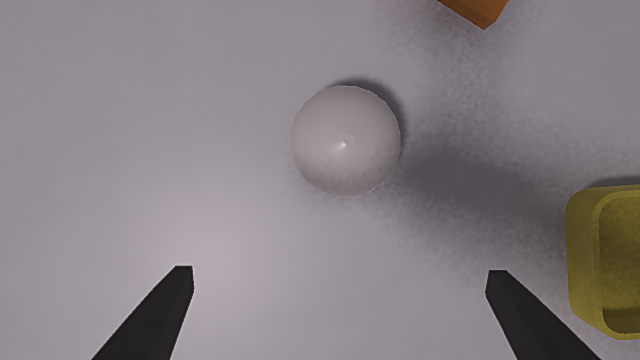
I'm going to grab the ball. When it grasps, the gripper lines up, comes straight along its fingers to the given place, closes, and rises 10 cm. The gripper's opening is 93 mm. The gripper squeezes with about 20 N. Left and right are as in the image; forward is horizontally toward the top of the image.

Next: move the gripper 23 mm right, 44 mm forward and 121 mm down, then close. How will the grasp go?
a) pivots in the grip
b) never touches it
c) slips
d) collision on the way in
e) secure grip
e

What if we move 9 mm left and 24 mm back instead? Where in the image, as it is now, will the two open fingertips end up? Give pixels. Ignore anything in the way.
(165, 352) and (457, 355)

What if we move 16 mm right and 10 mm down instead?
(249, 269) and (524, 273)

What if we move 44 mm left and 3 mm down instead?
(56, 275) and (346, 278)

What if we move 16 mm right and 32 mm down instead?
(256, 255) and (499, 259)

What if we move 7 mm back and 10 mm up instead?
(185, 310) and (499, 314)

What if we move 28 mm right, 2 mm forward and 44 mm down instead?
(288, 245) and (516, 249)

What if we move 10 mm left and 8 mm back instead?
(160, 300) and (453, 304)

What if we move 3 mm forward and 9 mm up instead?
(186, 275) and (497, 279)
